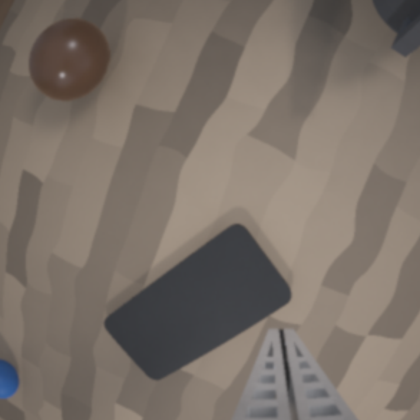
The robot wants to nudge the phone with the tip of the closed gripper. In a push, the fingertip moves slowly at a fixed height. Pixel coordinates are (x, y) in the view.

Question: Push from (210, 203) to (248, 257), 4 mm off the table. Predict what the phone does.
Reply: It slides, and turns clockwise by about 20° (seen from above).
